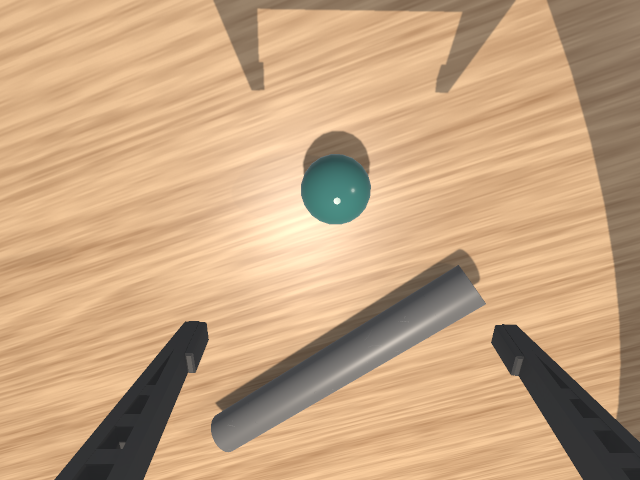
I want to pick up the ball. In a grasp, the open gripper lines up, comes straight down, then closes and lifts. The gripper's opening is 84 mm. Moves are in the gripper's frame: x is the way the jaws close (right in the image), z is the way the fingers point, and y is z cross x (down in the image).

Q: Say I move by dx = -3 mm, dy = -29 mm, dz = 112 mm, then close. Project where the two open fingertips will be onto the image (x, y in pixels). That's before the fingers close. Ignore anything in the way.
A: (251, 151) and (411, 153)

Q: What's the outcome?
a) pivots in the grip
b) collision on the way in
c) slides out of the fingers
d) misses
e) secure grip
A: d
